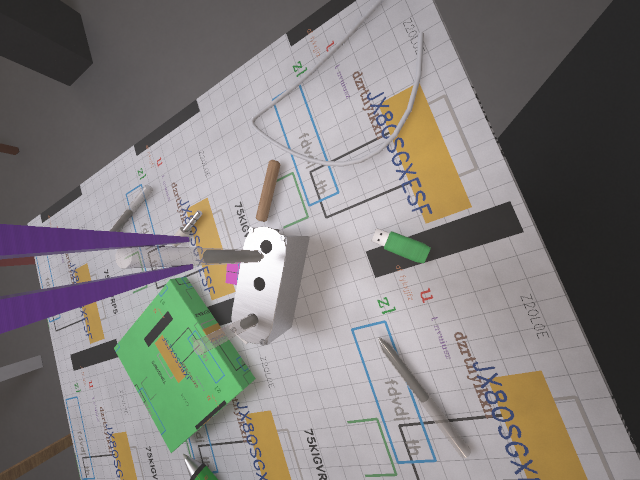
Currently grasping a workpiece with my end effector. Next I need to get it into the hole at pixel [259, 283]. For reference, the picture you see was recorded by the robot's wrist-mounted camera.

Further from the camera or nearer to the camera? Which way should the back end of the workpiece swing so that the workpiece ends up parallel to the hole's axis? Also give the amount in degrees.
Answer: Further, 2 degrees
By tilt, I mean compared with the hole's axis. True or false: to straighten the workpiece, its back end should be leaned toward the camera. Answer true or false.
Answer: false
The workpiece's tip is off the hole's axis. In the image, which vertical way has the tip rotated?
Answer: Down
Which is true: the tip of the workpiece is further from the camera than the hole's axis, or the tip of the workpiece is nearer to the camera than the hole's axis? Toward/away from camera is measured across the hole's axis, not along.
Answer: Nearer
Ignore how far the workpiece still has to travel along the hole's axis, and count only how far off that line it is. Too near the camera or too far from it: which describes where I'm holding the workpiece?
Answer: Too near the camera.
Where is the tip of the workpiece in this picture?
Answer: (263,256)
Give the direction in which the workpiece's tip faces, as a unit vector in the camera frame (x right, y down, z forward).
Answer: [0.33, 0.06, 0.94]
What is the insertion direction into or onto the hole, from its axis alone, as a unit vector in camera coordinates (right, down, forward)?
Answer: [0.35, -0.01, 0.94]
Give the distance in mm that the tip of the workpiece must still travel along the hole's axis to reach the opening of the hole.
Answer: 8.5 mm
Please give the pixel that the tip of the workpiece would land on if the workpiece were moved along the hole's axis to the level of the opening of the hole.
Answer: (269,255)
